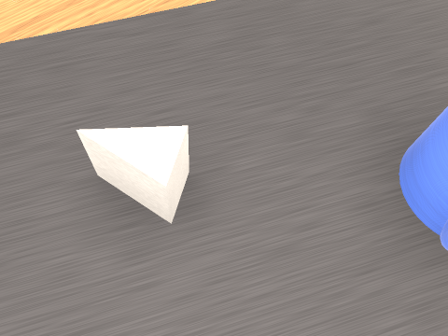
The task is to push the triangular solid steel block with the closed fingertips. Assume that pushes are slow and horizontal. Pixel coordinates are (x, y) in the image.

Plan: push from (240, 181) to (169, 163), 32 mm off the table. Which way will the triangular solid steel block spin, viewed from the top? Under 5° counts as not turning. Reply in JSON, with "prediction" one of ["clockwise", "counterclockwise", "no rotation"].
{"prediction": "no rotation"}

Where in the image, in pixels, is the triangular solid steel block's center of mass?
(148, 170)

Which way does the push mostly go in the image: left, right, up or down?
left
